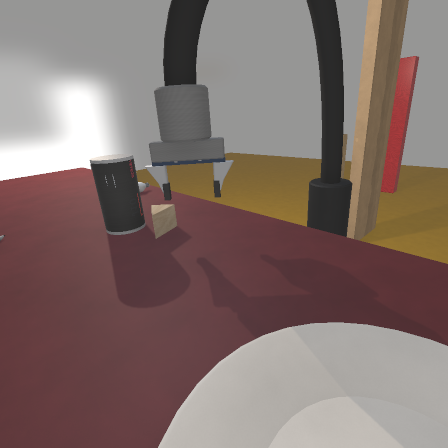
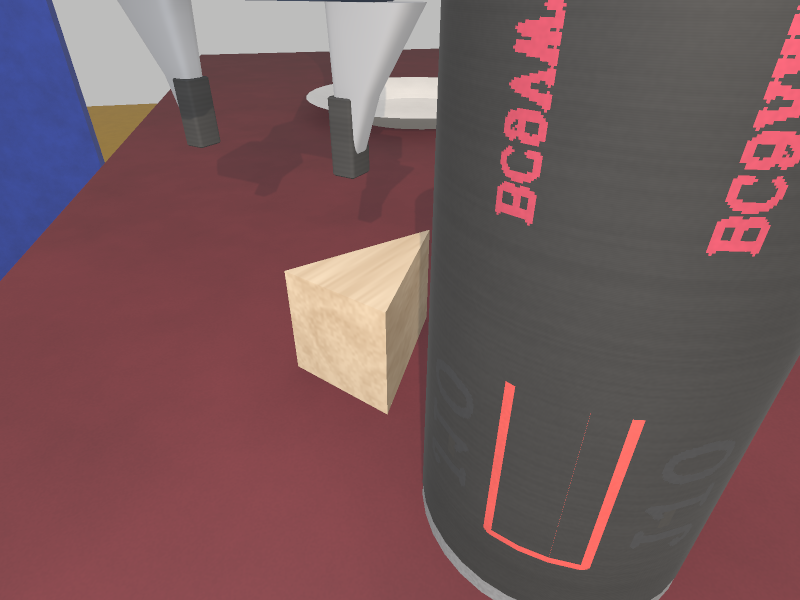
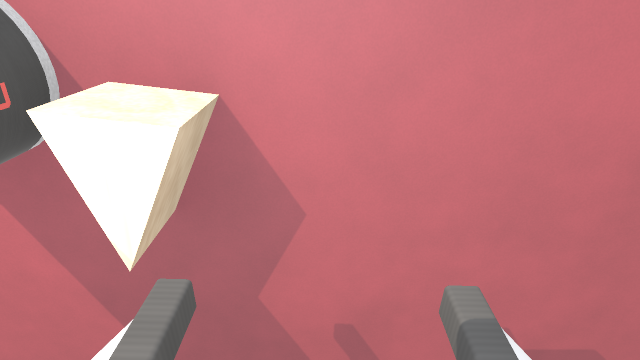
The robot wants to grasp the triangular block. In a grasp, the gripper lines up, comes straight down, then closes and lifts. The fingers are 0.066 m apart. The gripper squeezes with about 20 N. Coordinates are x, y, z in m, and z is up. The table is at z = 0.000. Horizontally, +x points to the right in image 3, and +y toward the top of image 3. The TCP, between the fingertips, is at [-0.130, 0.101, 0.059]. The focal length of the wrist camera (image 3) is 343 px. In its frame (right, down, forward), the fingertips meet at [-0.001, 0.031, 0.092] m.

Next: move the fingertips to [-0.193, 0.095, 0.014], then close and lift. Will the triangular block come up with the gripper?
Yes

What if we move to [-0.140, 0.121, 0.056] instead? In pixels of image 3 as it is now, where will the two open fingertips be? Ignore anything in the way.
[144, 223] and [409, 229]
